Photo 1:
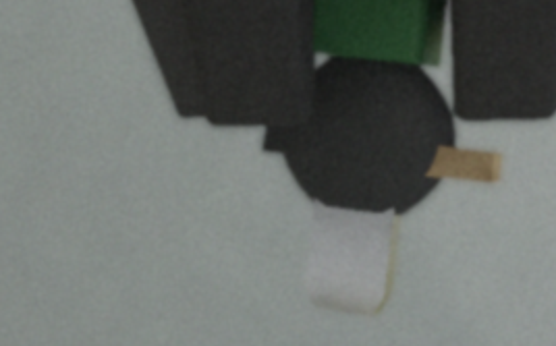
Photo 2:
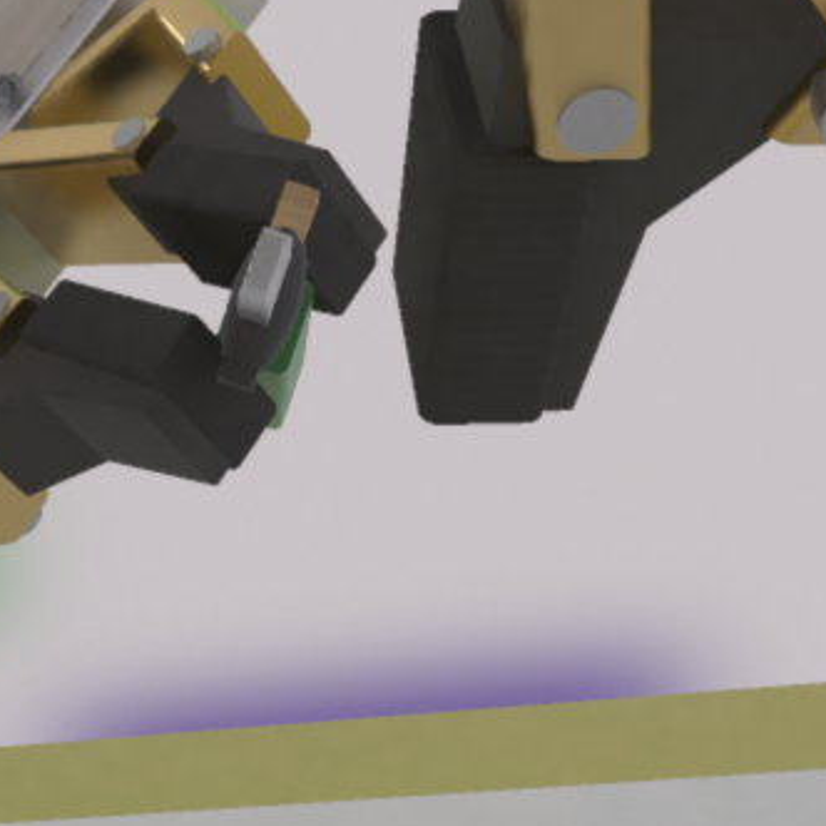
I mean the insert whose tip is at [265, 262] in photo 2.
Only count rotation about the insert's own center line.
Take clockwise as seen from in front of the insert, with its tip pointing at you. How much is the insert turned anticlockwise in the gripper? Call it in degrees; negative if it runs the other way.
14.4
